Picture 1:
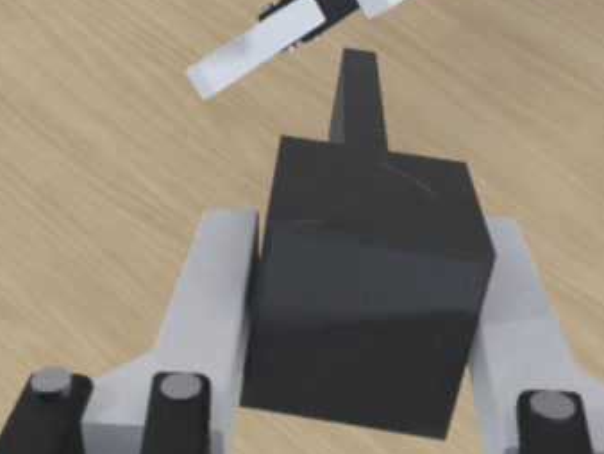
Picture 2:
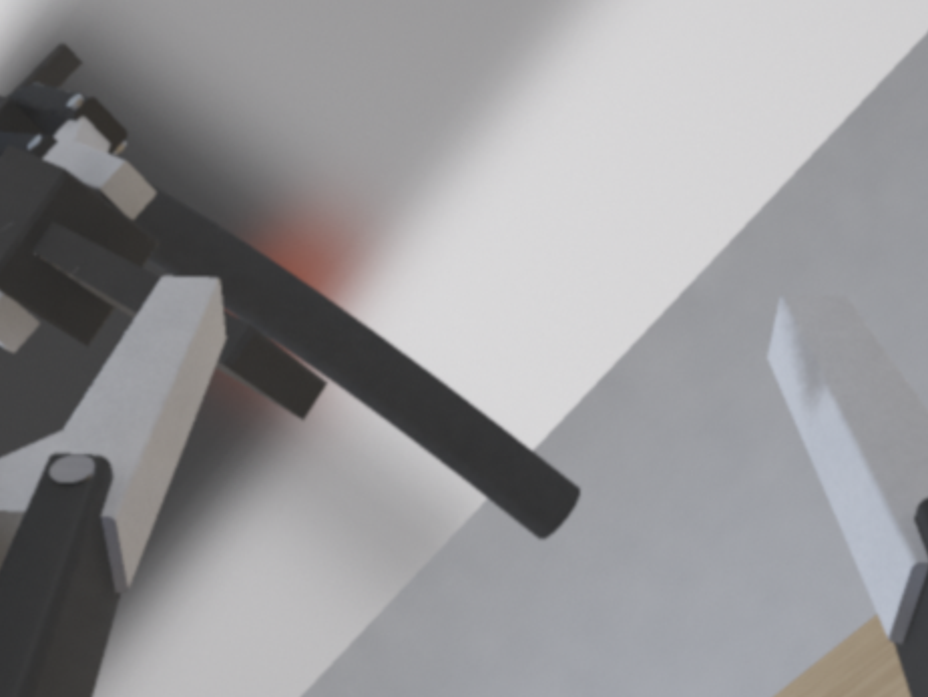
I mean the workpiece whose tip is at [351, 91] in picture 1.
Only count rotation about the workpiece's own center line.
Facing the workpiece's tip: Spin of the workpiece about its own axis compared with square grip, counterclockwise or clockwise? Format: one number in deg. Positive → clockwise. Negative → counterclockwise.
-7.8
